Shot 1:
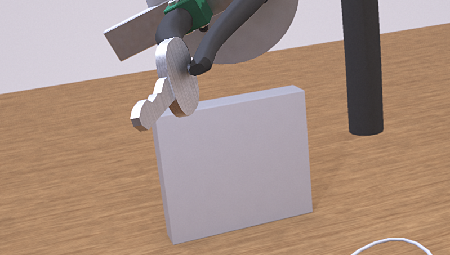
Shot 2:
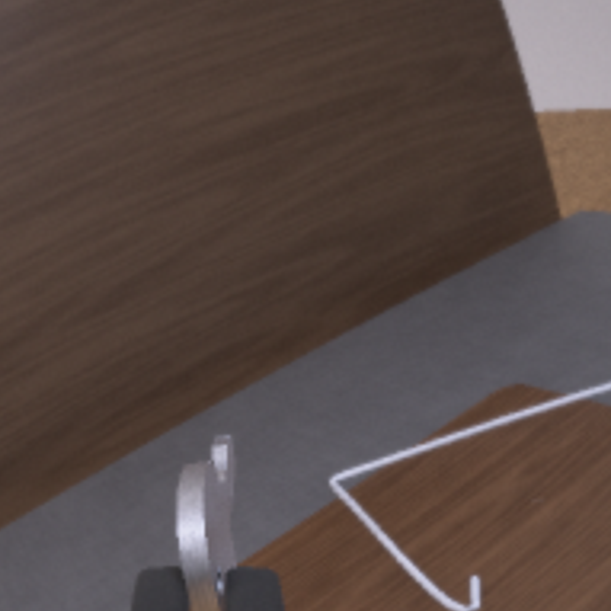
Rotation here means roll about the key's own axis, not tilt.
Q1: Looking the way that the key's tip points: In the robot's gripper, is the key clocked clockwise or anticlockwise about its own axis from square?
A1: Anticlockwise
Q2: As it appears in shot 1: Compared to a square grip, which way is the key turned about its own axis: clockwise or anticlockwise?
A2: Clockwise
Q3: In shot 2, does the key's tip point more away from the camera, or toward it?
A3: Away
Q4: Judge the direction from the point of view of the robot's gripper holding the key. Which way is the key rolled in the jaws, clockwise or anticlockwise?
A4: Anticlockwise
